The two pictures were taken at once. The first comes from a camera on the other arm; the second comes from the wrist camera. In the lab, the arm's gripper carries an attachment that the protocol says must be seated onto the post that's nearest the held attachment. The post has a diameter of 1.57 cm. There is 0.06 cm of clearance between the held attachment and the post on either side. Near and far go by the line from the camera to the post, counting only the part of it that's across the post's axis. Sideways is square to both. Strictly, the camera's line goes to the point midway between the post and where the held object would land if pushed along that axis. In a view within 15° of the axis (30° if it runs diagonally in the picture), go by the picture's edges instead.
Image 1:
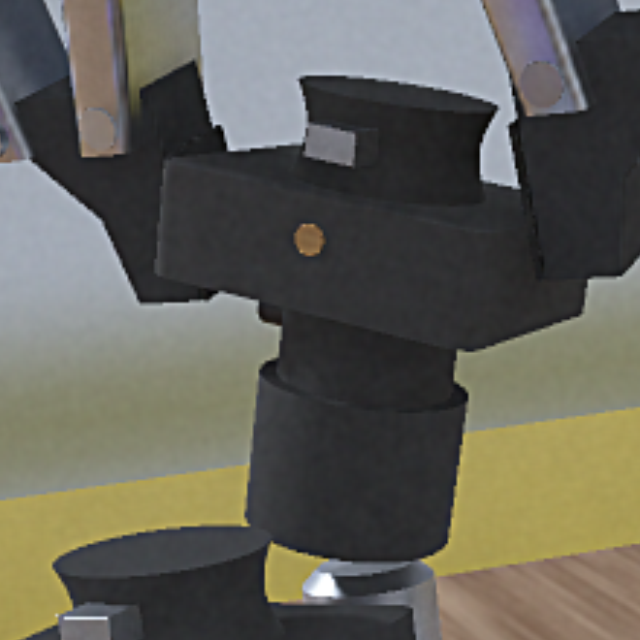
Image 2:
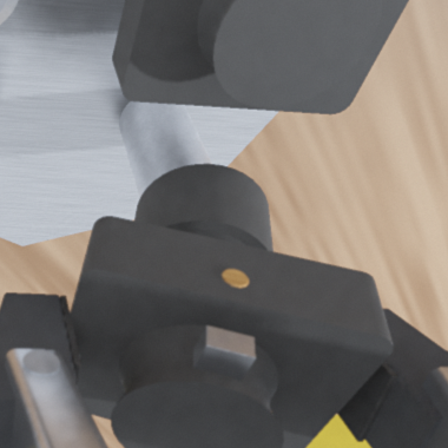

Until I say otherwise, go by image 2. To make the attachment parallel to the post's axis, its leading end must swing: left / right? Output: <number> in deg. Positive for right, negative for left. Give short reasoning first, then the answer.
Leading end at [199, 216]
30 mm back along its center line: [196, 329]
If it were straight, that would be at [247, 336]
The difference has a component of 45.3 px left
At about 6.88 px/mm, that's 45.3 / 6.88 = 6.6 mm
Its tail end leans asin(6.6 / 30) = 13° that way, so its leading end points right
=> -13
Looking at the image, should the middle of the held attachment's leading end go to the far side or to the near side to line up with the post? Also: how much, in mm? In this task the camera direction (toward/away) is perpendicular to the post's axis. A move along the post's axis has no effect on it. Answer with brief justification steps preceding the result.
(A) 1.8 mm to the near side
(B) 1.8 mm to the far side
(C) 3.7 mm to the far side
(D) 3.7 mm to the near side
Image 2: leading end at [199, 216], post at [186, 211]
Image 1: leading end at [347, 528], post at [366, 563]
Let g be the gap along the axis, d the offset away from image 2's camera, and s the offset to the right in image 2
s ≈ 1.8 mm
In image 2 it looks 1.8 mm out along the axis: 0.66 g + 0.75 d - 0.01 s = 1.8
In image 1 it looks 4.3 mm out along the axis: 0.98 g + 0.22 d - 0.01 s = 4.3
Solving: g = 4.8 mm, d = -1.8 mm
=> B
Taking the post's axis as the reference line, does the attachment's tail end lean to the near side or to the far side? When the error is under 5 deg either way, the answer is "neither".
Near side
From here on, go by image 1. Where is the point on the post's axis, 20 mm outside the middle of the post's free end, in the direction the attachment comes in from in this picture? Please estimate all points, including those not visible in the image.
[346, 394]
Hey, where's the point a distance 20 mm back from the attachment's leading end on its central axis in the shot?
[367, 360]
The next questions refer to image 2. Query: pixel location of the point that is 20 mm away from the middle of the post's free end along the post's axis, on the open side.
[213, 280]
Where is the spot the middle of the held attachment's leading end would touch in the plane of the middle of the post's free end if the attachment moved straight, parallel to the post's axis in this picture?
[193, 201]
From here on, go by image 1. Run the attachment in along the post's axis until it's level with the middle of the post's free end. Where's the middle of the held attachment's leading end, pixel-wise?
[352, 568]
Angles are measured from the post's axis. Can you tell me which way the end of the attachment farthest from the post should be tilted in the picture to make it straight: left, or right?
Left
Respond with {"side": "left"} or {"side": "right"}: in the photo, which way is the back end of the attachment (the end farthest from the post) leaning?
{"side": "right"}
